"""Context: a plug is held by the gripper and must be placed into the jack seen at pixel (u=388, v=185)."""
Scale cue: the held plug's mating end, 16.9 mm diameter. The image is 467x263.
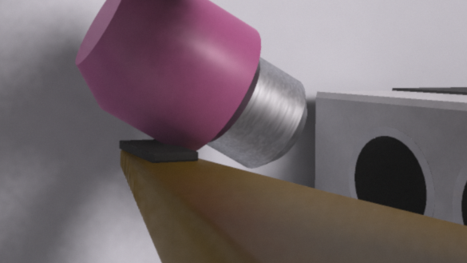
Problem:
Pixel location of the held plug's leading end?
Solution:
(282, 130)
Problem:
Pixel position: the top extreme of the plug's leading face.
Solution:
(294, 99)
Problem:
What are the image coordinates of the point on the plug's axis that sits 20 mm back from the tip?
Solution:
(183, 71)
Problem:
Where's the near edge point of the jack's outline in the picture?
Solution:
(426, 186)
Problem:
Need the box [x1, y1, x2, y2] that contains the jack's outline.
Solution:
[354, 135, 426, 236]
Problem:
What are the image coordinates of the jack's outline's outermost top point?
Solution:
(382, 135)
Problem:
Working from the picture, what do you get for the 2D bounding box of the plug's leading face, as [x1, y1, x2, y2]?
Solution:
[259, 99, 306, 161]
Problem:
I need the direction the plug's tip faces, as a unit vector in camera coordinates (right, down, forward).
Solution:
[0.85, 0.49, 0.19]
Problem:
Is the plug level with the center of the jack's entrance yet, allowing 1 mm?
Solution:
no
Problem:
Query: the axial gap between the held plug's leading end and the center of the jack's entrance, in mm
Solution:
20.2
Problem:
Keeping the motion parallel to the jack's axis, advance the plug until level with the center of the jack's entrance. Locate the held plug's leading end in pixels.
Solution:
(383, 126)
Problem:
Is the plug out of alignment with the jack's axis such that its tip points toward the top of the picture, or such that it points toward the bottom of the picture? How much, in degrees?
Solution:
30 degrees down
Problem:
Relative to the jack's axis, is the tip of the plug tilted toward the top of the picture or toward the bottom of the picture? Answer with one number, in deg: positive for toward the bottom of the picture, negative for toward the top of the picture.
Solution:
30
